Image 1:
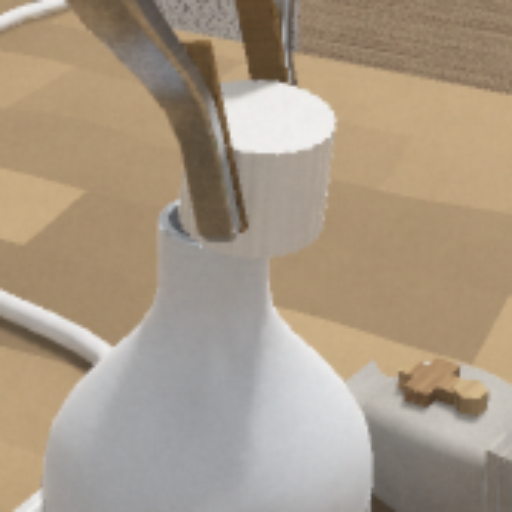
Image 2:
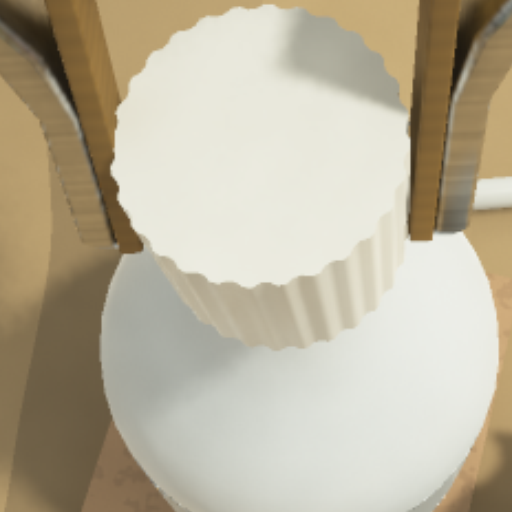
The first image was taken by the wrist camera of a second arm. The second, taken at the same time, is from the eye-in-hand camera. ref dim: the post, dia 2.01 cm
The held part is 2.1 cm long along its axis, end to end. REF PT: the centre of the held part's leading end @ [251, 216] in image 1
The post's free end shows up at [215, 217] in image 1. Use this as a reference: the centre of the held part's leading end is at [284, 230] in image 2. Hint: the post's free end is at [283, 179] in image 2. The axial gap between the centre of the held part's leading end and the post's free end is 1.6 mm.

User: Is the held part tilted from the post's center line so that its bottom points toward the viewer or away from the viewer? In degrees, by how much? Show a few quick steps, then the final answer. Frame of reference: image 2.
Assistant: Bottom at [284, 230]
20 mm back along its center line: [259, 145]
If it were straight, that would be at [273, 125]
The difference has a component of 17.4 px toward the viewer
At about 10.29 px/mm, that's 17.4 / 10.29 = 1.7 mm
Its rear end leans asin(1.7 / 20) = 5° that way, so its bottom points away from the viewer
So: Away, 5 degrees
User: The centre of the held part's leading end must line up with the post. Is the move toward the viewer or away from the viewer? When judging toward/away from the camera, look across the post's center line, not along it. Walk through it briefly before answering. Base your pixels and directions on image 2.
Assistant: Image 2: bottom at [284, 230], post at [283, 179]
Image 1: bottom at [251, 216], post at [215, 217]
Let g be the gap along the axis, d the offset away from image 2's camera, and s the offset to the right in image 2
s ≈ -0.5 mm
In image 2 it looks -5.3 mm out along the axis: 0.49 g + 0.87 d = -5.3
In image 1 it looks 0.2 mm out along the axis: 0.89 g + 0.15 d + 0.44 s = 0.2
Solving: g = 1.7 mm, d = -7.0 mm
So: Away
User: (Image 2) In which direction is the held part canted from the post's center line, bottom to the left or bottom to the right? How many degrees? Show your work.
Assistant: Bottom at [284, 230]
20 mm back along its center line: [259, 145]
If it were straight, that would be at [273, 125]
The difference has a component of 16.4 px to the left
At about 11.63 px/mm, that's 16.4 / 11.63 = 1.4 mm
Its rear end leans asin(1.4 / 20) = 4° that way, so its bottom points to the right
So: Right, 4 degrees
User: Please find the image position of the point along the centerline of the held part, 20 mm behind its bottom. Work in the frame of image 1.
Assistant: [261, 117]
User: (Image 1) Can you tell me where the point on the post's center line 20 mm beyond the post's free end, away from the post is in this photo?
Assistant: [217, 114]
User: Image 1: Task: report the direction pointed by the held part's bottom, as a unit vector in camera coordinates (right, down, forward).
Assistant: [-0.12, 0.92, 0.37]
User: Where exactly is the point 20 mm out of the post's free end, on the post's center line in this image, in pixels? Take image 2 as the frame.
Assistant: [273, 66]
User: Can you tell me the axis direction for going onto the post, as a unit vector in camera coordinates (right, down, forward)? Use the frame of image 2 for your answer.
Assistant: [0.03, 0.27, 0.96]
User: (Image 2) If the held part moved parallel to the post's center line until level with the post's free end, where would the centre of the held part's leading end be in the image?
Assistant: [285, 237]
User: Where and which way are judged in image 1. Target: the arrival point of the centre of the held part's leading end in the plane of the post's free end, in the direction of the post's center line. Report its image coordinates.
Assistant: [251, 224]
